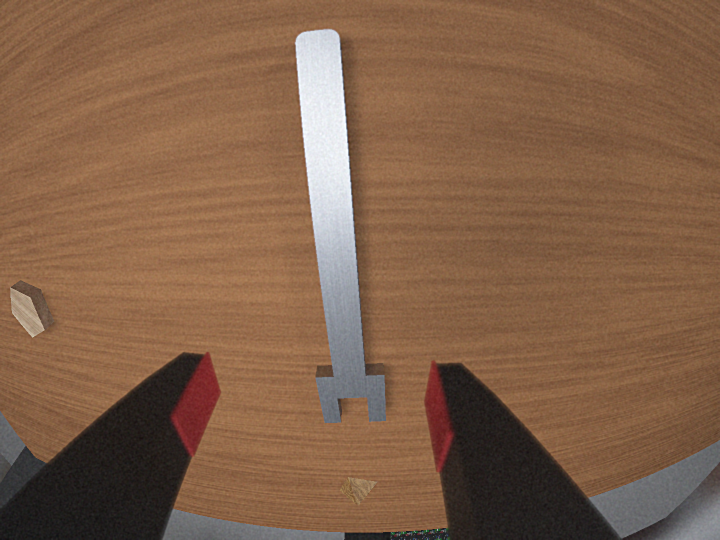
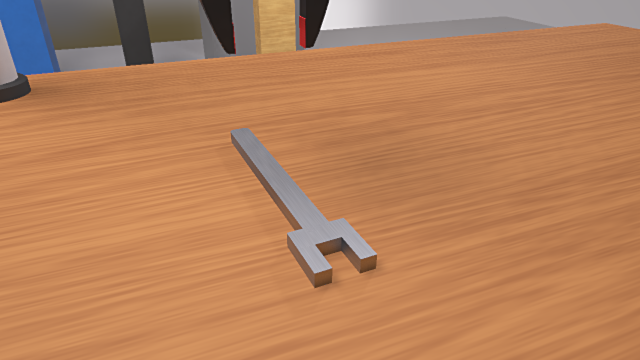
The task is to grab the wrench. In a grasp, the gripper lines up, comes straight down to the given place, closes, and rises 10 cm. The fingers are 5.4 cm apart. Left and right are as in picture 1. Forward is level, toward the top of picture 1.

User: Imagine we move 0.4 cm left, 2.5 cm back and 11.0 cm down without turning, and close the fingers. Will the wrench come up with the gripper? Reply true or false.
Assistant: true

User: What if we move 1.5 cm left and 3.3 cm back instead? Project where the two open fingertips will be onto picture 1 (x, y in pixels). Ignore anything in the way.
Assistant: [201, 443] and [367, 458]

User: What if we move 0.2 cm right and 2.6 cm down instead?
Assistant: [249, 318] and [421, 323]

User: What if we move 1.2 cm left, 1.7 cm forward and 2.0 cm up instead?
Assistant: [116, 367] and [388, 392]

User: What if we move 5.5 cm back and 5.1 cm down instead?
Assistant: [280, 389] and [397, 393]

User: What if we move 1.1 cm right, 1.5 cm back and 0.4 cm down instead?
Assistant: [266, 406] and [456, 409]

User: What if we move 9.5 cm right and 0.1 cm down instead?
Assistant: [569, 366] and [681, 349]

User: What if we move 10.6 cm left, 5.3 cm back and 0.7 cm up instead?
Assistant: [46, 438] and [130, 470]
